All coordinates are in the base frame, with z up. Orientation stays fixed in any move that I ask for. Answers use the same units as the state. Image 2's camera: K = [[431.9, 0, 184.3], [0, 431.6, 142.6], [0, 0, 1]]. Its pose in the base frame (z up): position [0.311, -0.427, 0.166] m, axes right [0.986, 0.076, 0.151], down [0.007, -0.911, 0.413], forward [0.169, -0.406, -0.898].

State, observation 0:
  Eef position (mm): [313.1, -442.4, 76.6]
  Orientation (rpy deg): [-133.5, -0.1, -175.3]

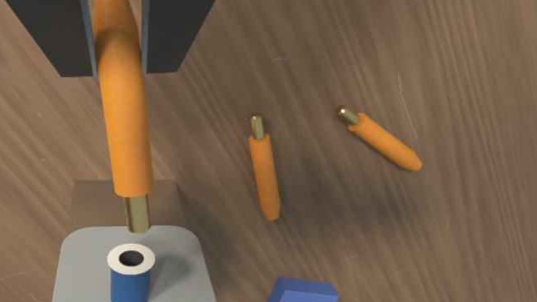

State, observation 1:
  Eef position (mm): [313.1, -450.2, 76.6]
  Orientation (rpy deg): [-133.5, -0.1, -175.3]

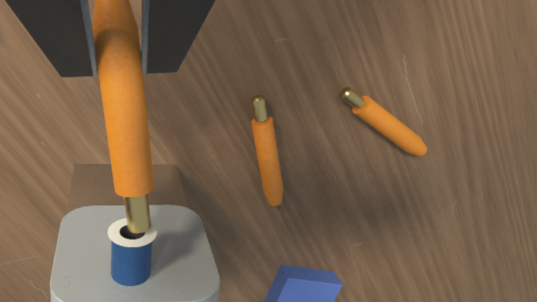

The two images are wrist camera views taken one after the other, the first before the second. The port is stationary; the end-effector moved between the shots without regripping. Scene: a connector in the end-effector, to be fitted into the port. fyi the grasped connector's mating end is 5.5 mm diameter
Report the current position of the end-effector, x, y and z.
[313.1, -450.2, 76.6]
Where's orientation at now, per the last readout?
[-133.5, -0.1, -175.3]
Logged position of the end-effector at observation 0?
[313.1, -442.4, 76.6]
